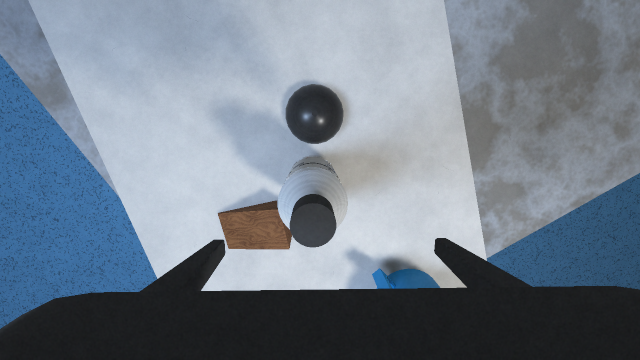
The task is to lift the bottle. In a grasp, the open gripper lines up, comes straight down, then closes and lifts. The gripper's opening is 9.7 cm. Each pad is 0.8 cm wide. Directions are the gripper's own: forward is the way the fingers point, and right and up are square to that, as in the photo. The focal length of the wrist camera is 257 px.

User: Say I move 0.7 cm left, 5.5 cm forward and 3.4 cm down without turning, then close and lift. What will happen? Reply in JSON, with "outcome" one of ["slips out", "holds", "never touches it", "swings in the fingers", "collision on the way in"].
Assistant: {"outcome": "never touches it"}
